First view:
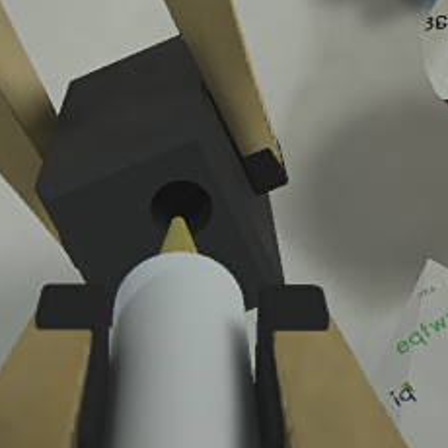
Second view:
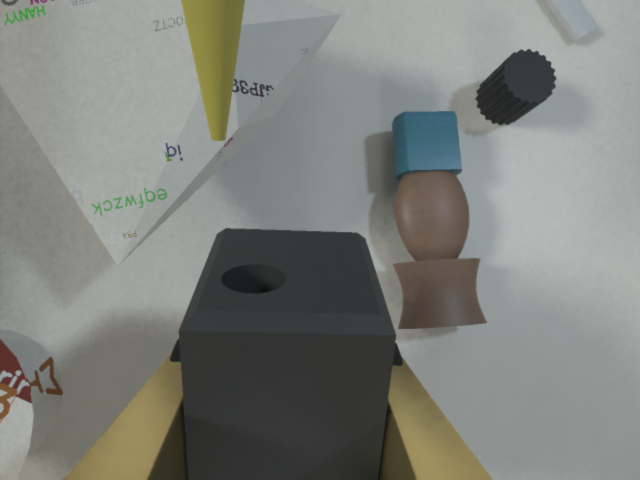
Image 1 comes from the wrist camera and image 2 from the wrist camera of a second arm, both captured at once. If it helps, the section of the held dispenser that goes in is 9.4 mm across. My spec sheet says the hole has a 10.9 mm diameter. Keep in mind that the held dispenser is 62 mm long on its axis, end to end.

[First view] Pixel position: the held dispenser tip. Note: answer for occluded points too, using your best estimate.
(178, 222)
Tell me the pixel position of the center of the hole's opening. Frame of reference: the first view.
(181, 208)
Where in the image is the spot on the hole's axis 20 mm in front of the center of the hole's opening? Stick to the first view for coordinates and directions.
(181, 267)
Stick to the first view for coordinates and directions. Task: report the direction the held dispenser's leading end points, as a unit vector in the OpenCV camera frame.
[-0.05, -0.32, 0.95]
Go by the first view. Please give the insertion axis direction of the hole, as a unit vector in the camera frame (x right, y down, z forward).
[-0.03, -0.32, 0.95]
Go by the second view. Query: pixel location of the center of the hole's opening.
(254, 278)
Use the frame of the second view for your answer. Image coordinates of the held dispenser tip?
(218, 139)
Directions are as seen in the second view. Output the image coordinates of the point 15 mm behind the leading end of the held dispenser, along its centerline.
(213, 15)
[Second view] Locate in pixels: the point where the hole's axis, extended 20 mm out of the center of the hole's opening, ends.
(254, 162)
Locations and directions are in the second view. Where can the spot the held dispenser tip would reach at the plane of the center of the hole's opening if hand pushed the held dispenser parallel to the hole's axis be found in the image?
(222, 306)
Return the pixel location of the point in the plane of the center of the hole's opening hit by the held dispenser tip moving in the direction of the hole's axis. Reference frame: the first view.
(179, 153)
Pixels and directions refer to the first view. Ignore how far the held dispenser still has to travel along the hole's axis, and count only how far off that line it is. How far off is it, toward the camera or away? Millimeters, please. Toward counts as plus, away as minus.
+10 mm
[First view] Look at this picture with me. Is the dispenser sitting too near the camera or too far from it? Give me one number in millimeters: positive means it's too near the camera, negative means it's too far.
+10 mm
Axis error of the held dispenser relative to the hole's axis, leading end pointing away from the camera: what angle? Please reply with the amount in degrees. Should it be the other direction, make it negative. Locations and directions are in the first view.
0.0
